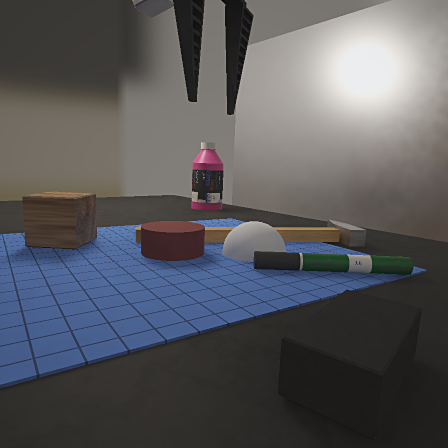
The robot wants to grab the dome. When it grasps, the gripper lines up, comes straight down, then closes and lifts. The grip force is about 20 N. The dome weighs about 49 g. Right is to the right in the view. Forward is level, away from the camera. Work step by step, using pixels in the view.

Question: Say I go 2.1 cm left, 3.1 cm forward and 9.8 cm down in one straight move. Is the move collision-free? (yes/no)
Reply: Path of the gripper's tip: [213, 108] to [194, 193]
Height above the table: 15.2 cm to 5.5 cm
Nothing is in the way.
Answer: yes
